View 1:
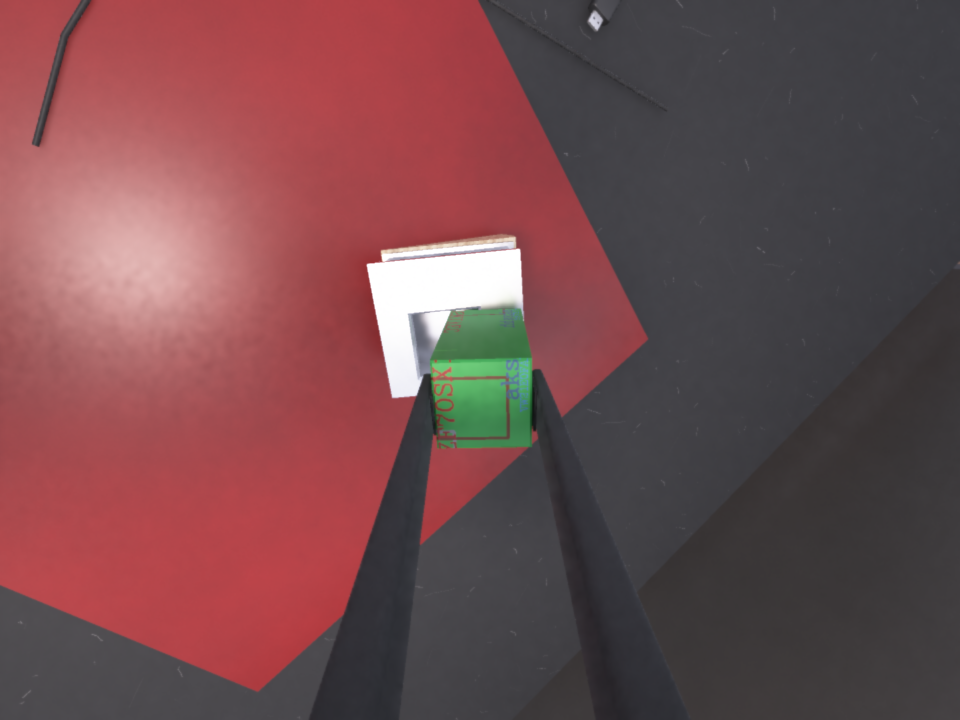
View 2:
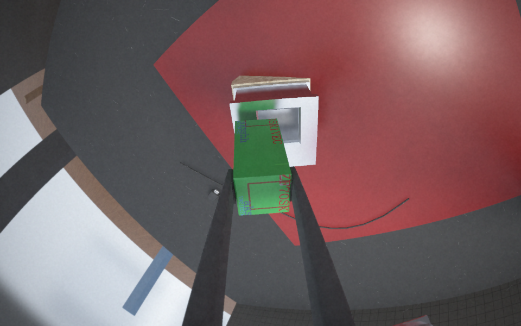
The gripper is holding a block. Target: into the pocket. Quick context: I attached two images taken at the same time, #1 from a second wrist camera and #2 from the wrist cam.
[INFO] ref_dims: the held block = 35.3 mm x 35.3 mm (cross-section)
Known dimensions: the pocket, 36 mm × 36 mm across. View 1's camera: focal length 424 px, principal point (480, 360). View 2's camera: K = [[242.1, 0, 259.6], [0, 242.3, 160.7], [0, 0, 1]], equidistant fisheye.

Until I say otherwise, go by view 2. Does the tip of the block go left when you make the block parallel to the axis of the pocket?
No
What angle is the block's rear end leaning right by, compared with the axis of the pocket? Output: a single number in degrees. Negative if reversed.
3
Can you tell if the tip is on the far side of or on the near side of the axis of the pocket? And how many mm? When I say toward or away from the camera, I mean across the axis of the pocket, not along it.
2 mm to the far side
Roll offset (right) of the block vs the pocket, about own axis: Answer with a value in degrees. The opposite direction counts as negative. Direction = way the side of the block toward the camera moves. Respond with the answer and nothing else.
3
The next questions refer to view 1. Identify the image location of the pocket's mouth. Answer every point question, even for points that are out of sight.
(448, 344)
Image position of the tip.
(486, 342)
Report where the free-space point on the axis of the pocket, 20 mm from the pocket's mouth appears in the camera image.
(446, 357)
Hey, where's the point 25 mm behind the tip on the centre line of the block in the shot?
(485, 359)
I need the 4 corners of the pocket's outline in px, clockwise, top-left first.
(410, 315), (478, 308), (484, 372), (420, 377)
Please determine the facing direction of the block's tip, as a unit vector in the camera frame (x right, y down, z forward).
[0.04, -0.35, 0.94]
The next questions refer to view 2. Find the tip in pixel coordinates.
(256, 136)
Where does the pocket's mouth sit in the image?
(279, 128)
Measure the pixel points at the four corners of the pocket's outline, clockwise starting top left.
(257, 111), (298, 108), (299, 142), (261, 146)
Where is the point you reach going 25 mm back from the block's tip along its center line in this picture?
(258, 153)
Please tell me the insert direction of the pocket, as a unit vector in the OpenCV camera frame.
[-0.02, -0.61, 0.79]
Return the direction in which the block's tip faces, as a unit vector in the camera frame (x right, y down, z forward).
[-0.07, -0.62, 0.78]
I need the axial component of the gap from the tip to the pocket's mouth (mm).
9
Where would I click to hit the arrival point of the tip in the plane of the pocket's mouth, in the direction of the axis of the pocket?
(256, 131)
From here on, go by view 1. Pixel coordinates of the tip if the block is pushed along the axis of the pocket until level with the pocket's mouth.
(486, 337)
